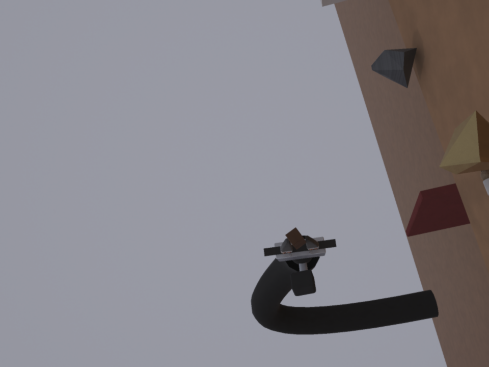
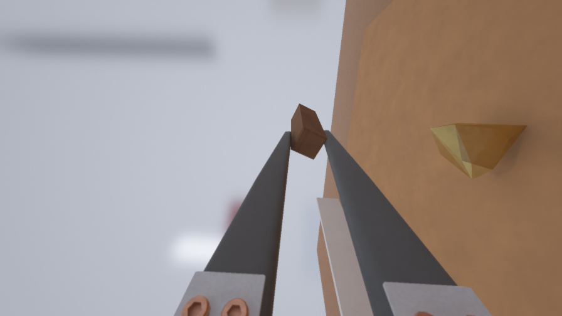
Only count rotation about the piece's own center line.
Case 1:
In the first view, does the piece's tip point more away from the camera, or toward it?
Toward

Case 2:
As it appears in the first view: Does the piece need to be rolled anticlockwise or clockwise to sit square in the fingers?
Clockwise
